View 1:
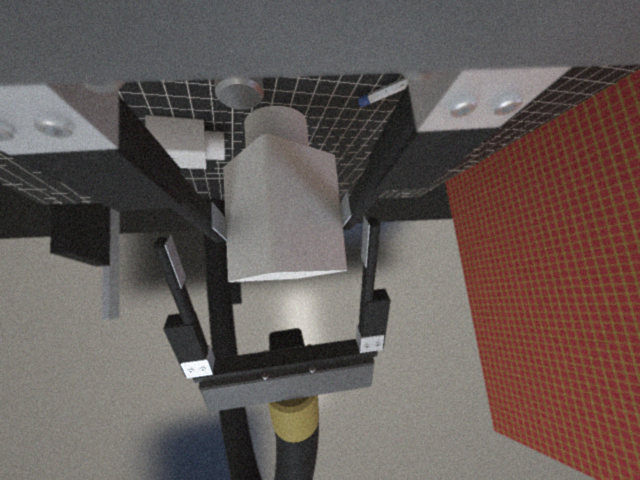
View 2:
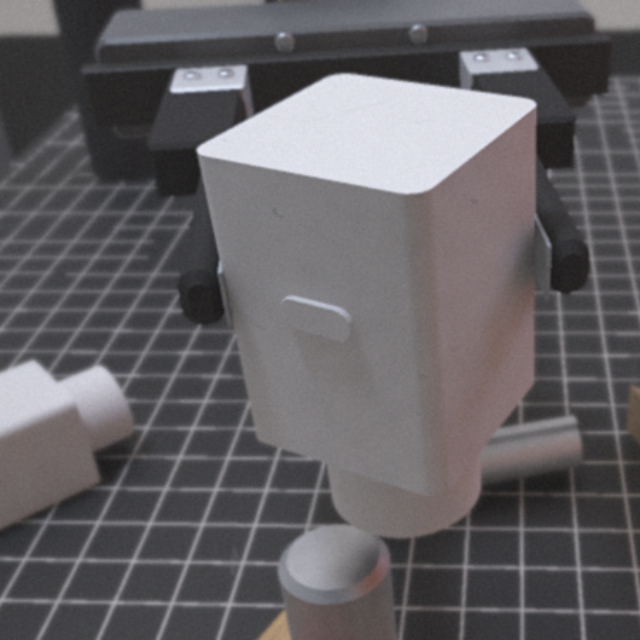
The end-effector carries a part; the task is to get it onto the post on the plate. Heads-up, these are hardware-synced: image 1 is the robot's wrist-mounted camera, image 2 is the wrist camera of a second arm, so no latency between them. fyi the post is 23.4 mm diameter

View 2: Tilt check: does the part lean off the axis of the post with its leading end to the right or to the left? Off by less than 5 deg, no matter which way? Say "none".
none
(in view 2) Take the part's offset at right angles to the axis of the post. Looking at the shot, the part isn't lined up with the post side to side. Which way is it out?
Right
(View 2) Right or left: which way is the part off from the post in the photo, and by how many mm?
Right, 16.3 mm
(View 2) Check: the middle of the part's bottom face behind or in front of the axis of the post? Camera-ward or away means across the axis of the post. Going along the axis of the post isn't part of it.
Behind
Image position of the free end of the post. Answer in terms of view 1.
(240, 97)
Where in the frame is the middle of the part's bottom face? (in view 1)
(275, 124)
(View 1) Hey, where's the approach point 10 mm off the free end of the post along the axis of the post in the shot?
(241, 115)
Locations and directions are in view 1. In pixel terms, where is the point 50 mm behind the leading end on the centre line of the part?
(283, 223)
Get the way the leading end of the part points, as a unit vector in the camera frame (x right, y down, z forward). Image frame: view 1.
[-0.09, -0.98, 0.16]
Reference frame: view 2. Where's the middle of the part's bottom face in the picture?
(406, 486)
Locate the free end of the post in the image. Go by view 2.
(333, 555)
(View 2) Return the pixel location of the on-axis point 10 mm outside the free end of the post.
(328, 520)
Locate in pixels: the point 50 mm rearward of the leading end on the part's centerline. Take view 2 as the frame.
(385, 265)
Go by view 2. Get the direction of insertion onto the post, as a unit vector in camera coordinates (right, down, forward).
[0.02, 0.81, 0.58]
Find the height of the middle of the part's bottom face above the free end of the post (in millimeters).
15.9 mm
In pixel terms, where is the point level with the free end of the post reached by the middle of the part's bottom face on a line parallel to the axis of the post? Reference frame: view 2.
(410, 544)
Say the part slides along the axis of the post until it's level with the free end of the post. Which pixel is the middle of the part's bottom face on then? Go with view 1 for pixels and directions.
(273, 95)
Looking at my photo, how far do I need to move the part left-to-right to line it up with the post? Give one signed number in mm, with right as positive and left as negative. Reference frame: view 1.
-16.2 mm
